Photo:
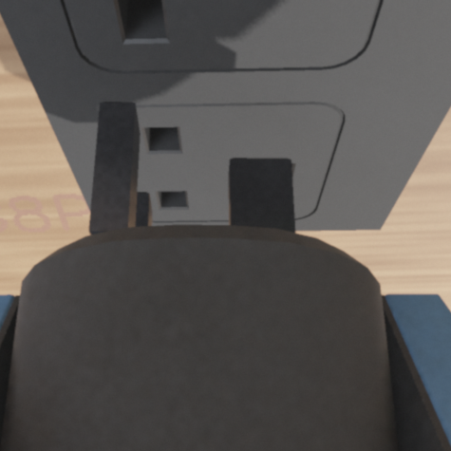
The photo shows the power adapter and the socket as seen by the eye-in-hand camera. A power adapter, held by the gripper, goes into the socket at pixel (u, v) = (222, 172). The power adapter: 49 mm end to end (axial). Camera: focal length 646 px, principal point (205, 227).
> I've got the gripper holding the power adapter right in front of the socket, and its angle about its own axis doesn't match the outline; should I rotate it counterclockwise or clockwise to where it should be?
Rotate it 1.9° counterclockwise.
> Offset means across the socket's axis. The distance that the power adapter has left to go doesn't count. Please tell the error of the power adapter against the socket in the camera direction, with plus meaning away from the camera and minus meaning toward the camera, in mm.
-24.7 mm
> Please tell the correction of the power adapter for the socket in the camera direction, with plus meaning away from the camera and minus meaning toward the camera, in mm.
+24.7 mm
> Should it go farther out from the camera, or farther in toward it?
Farther out from the camera, 24.7 mm.
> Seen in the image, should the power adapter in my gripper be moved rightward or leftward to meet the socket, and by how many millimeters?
Rightward, 3.0 mm
